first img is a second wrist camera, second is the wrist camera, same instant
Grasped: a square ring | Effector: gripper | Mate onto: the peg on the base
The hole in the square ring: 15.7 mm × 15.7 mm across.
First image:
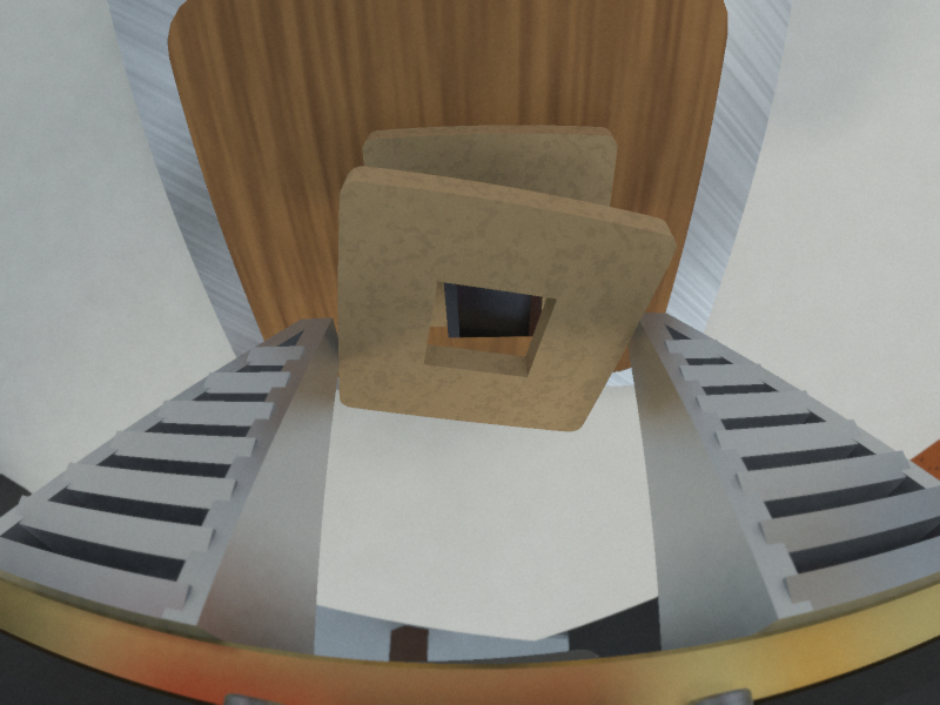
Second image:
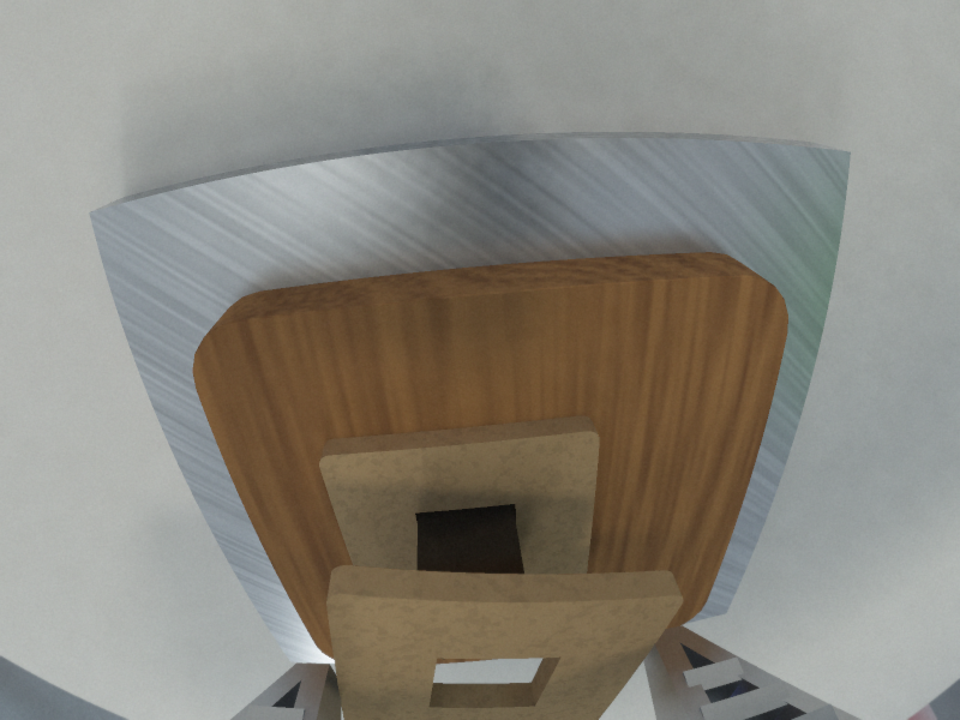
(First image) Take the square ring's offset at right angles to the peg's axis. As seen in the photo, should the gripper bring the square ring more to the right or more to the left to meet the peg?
It should bring it more to the right.
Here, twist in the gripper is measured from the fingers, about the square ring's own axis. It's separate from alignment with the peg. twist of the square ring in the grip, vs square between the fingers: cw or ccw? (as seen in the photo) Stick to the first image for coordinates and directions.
cw
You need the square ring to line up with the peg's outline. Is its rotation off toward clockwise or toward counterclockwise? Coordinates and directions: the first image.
It's off toward clockwise.
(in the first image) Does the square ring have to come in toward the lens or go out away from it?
out
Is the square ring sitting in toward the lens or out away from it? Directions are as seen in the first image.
in
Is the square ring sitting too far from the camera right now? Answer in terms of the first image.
No
